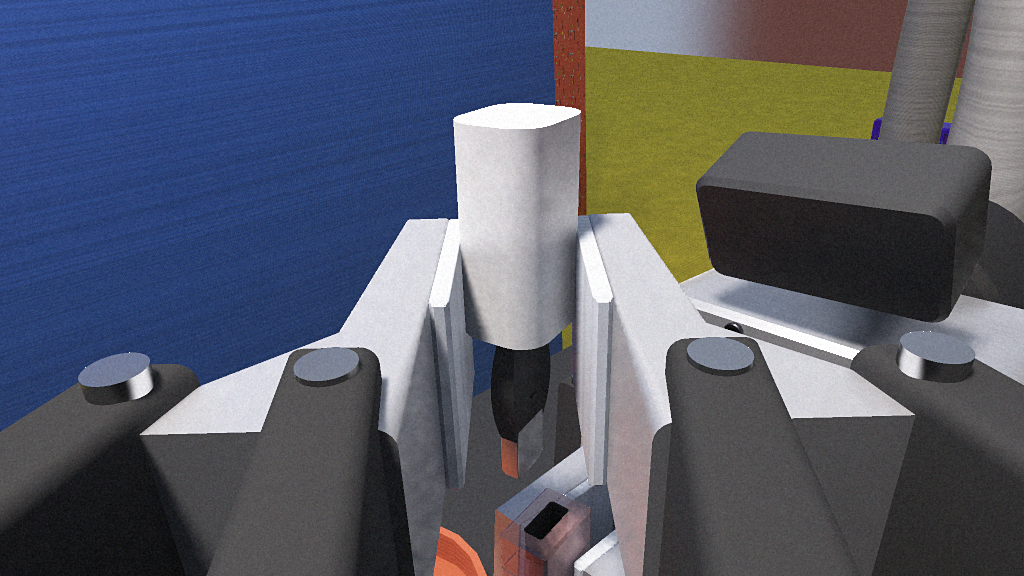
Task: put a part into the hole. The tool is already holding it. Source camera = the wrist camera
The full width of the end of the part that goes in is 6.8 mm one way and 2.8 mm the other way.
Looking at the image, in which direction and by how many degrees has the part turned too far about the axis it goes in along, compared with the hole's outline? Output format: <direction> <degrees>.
counterclockwise 6
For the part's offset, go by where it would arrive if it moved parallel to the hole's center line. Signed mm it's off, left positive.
3.2 mm
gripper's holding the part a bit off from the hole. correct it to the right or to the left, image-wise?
to the right
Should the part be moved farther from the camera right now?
No
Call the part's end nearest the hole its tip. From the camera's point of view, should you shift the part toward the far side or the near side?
The near side
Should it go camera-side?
Yes.
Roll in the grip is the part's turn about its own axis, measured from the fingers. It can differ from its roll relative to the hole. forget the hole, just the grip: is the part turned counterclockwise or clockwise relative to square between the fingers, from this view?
clockwise
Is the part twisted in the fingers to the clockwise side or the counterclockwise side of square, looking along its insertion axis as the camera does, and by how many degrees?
the clockwise side, 32 degrees
